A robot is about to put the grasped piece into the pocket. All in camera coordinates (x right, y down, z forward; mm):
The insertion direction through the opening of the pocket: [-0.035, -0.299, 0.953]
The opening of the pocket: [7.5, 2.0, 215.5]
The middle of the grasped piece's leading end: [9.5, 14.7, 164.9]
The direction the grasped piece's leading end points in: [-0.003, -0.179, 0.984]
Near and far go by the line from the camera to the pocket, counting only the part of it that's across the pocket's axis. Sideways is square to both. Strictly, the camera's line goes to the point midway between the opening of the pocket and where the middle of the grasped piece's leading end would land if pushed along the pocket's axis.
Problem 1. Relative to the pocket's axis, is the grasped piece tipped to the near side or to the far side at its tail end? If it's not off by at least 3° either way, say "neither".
Near side
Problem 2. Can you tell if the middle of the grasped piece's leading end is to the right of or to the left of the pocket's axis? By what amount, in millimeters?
Right, 0.8 mm
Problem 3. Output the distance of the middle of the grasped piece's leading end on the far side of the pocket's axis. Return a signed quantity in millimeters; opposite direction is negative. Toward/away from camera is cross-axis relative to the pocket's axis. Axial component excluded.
-2.9
